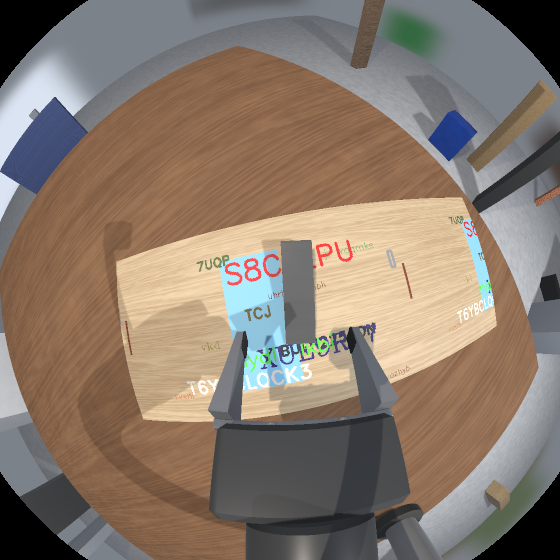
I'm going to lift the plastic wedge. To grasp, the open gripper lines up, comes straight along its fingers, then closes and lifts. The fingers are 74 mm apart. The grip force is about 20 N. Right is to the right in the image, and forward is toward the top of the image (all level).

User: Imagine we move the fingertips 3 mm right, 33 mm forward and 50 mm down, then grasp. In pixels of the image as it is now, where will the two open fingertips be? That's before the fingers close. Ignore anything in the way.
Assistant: (259, 296) and (335, 294)

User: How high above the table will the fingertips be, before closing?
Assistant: 11 mm

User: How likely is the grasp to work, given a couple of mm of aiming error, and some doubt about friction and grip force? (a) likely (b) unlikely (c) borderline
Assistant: a

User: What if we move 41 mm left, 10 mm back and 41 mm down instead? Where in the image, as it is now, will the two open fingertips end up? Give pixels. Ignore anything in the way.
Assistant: (211, 340) and (290, 340)
